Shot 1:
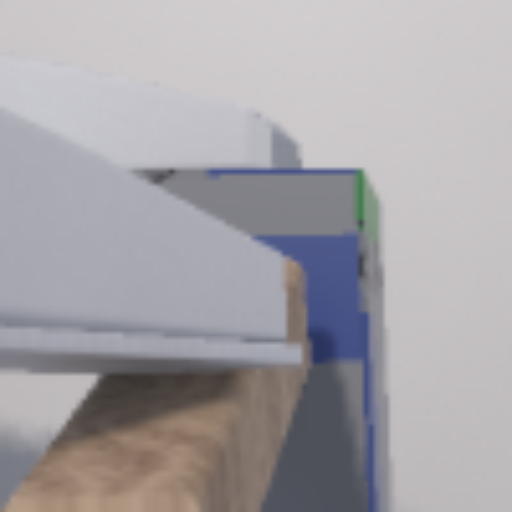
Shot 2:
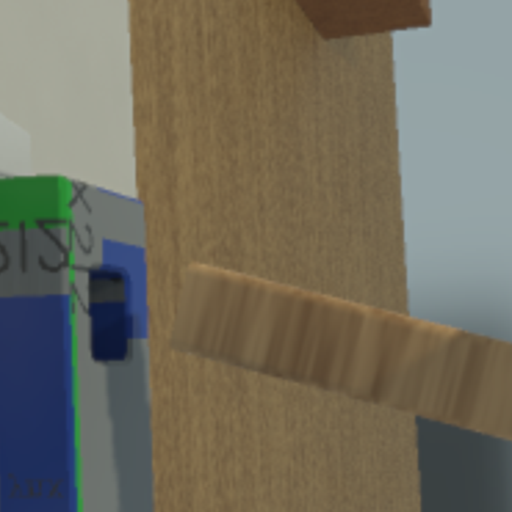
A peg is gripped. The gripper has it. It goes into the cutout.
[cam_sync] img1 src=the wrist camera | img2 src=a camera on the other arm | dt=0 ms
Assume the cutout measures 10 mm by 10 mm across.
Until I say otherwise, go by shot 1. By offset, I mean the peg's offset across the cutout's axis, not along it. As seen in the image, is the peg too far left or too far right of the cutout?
Too far right

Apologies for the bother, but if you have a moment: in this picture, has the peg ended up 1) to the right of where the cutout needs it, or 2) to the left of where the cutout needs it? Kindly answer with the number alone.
1

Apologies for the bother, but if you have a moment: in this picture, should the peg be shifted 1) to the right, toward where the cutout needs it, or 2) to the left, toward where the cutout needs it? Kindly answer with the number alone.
2

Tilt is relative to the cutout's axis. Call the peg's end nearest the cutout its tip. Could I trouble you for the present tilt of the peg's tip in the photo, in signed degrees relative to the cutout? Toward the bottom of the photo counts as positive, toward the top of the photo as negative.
-16.1°

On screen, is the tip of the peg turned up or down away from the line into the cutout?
up

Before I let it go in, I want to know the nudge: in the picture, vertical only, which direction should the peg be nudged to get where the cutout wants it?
Down

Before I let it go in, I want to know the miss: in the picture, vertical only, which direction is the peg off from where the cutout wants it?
Up

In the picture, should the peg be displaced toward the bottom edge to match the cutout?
Yes
